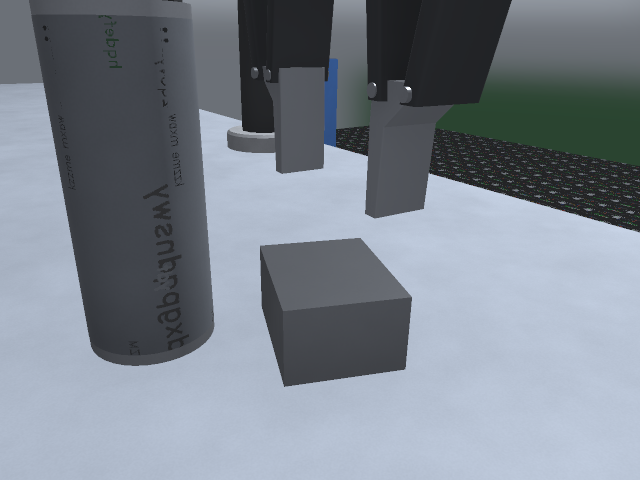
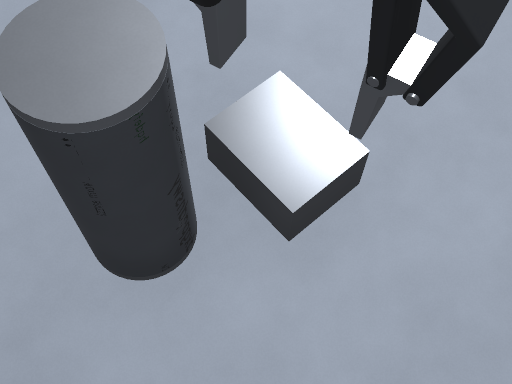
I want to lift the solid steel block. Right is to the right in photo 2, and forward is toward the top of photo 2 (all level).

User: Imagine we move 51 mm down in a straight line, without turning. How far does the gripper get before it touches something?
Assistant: About 35 mm
